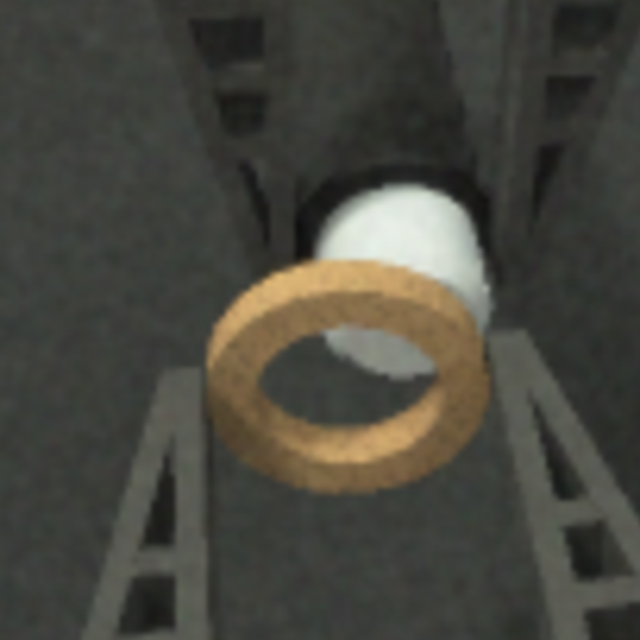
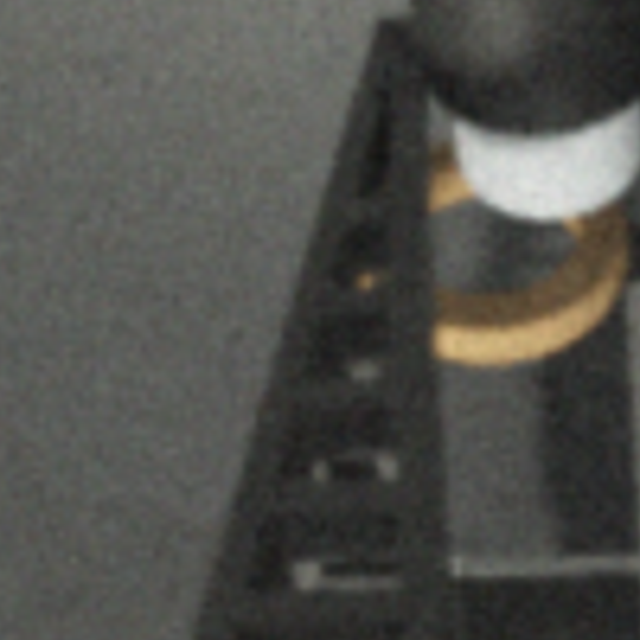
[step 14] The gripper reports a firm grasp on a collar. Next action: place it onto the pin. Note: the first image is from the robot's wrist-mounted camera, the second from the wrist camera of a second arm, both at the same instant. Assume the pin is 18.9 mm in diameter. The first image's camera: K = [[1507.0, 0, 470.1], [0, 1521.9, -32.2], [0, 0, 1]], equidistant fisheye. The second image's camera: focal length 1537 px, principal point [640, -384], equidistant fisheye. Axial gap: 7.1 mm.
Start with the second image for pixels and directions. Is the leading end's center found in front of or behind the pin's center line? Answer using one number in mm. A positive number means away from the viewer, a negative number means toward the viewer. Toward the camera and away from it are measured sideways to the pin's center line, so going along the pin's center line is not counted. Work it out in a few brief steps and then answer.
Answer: The second image: leading end at [488, 226], pin at [552, 162]
The first image: leading end at [346, 363], pin at [408, 327]
Let g be the gap along the axis, d the offset away from the second image's camera, and s the offset to the right in the second image
s ≈ -7.5 mm
In the second image it looks 6.4 mm out along the axis: 0.69 g - 0.72 d - 0.02 s = 6.4
In the first image it looks 2.7 mm out along the axis: 0.68 g + 0.72 d + 0.12 s = 2.7
Solving: g = 7.2 mm, d = -1.8 mm
Answer: -1.8

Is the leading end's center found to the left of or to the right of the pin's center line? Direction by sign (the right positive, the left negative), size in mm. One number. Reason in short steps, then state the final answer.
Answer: Leading end at [488, 226], pin at [552, 162]
Gap along the axis ≈ 7.1 mm
Pushed straight on, it lands at [481, 181]
Its miss has a component of 72.4 px to the left
Scale that way ≈ 9.7 px/mm
Offset = 72.4 / 9.7 = 7.5 mm
Answer: -7.5

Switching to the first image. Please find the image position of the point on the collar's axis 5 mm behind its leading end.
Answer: [348, 397]

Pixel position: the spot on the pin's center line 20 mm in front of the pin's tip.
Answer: [432, 461]

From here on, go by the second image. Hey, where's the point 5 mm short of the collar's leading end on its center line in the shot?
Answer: [490, 257]

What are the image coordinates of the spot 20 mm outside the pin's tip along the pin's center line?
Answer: [564, 282]

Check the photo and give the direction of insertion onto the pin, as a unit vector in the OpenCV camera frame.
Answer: [-0.03, -0.90, -0.44]

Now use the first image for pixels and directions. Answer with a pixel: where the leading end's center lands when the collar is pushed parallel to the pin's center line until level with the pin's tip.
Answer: [341, 318]

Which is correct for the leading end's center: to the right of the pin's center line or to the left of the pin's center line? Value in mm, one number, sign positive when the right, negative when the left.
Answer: -7.2

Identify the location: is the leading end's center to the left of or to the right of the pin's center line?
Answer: Left
